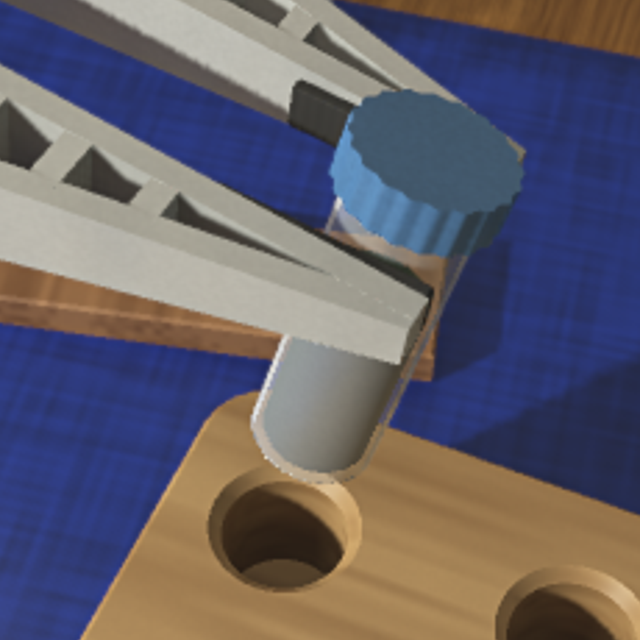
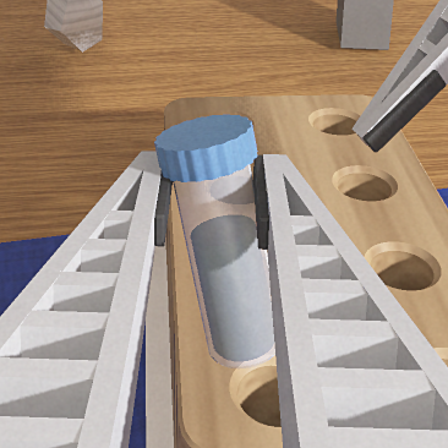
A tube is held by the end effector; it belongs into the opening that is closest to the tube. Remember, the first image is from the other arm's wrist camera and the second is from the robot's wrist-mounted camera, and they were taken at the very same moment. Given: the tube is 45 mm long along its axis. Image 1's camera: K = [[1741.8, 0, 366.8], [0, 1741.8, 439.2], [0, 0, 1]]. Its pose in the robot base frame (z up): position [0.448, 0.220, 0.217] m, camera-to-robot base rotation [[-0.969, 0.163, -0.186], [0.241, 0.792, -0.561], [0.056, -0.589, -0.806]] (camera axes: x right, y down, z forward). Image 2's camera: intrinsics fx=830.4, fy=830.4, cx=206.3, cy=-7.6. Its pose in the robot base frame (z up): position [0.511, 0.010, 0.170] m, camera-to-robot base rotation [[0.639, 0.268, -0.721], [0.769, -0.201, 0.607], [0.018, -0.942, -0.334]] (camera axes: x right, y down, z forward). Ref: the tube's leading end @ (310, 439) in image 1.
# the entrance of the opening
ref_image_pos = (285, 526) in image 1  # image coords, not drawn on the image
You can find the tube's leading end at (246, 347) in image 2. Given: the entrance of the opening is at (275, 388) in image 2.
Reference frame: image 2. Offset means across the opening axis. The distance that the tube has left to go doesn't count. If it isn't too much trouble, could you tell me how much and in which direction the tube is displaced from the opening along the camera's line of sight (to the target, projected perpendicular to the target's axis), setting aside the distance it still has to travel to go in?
0.6 mm toward the camera

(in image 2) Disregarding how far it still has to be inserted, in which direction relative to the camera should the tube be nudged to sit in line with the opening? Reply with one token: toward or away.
away

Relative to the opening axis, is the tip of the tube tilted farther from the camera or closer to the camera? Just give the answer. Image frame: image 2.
Closer

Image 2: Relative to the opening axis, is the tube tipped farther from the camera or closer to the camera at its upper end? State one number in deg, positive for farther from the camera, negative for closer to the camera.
9

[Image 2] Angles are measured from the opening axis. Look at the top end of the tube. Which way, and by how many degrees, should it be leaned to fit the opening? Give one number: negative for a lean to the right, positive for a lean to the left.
-13°

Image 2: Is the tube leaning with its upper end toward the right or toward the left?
Its upper end is leaning toward the left.

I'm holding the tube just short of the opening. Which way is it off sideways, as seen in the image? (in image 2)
Left.

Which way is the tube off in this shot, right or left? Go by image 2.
It's off to the left.
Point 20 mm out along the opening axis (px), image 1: (288, 429)
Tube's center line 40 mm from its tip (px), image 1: (419, 189)
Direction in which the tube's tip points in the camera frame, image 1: [-0.30, 0.65, 0.70]
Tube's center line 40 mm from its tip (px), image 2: (208, 158)
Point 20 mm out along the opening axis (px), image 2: (280, 308)
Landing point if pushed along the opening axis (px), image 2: (244, 388)
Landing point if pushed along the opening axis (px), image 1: (308, 489)

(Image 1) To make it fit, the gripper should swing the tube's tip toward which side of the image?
Right
